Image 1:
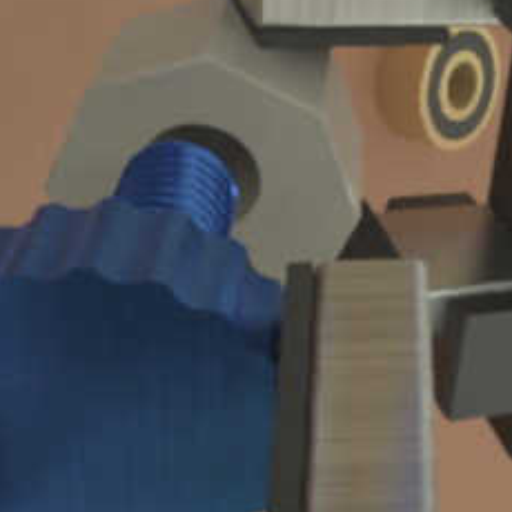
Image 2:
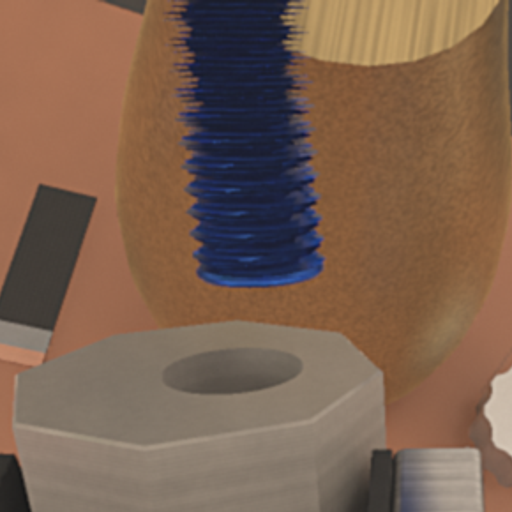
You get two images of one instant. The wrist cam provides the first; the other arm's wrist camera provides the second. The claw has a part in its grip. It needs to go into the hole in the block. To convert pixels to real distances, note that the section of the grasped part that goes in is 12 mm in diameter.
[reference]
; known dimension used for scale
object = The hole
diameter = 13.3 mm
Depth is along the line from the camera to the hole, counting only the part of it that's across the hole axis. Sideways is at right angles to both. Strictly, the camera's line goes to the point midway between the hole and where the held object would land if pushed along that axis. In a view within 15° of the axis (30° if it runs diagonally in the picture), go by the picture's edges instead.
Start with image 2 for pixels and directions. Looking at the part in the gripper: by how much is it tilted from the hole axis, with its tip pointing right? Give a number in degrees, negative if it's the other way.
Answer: 0.0

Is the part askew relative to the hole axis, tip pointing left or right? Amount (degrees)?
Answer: 0.0 deg

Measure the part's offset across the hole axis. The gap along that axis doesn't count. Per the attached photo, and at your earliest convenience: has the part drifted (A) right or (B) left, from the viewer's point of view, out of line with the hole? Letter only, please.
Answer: A

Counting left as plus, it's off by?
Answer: -4 mm
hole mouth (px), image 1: (200, 179)
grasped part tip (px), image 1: (179, 190)
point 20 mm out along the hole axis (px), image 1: (170, 278)
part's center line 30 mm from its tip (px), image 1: (121, 372)
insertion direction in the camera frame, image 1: [-0.05, -0.56, 0.83]
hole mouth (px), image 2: (233, 369)
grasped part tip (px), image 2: (261, 273)
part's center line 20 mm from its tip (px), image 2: (237, 34)
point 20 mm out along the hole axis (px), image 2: (207, 150)
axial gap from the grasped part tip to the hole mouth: 9 mm
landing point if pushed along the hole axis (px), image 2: (270, 366)
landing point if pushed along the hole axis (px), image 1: (193, 150)
